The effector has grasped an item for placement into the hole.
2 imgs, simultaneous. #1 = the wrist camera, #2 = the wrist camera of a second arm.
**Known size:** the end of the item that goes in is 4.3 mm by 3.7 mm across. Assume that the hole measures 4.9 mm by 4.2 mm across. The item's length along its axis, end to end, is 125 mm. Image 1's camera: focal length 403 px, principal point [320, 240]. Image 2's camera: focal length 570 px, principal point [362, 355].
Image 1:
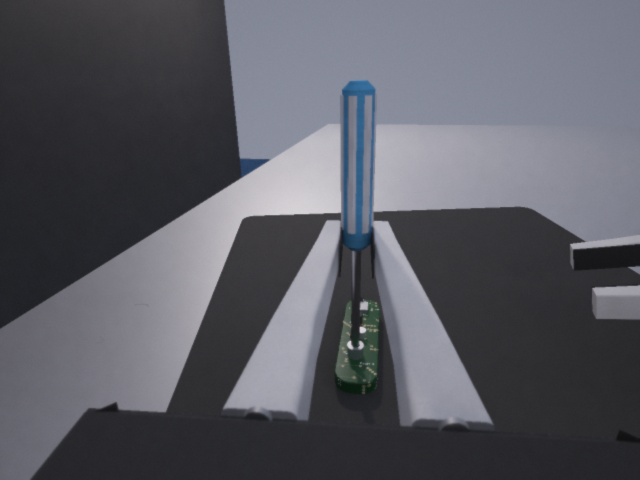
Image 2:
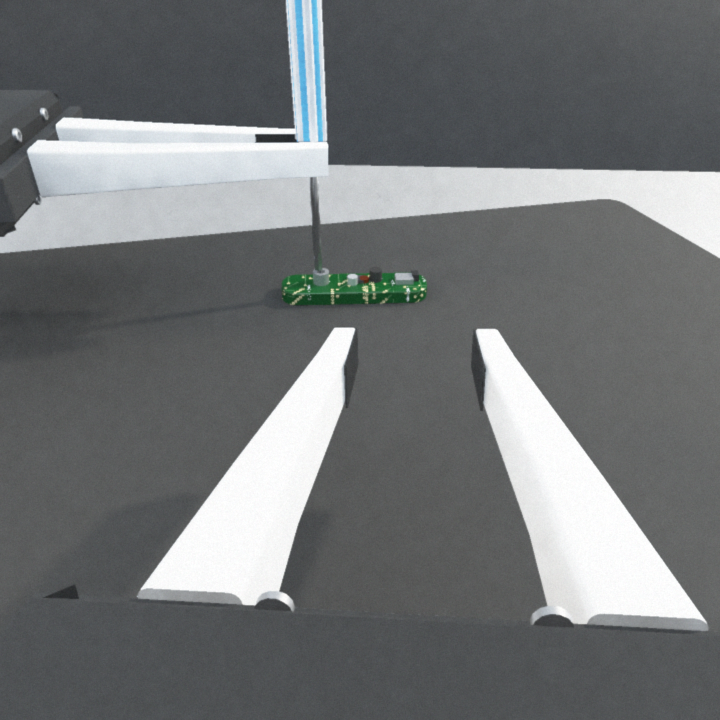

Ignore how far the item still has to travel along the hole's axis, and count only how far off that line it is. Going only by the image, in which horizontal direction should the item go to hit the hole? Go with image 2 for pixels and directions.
Rightward
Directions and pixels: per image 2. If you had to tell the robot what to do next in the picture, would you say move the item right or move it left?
I'd say move it right.
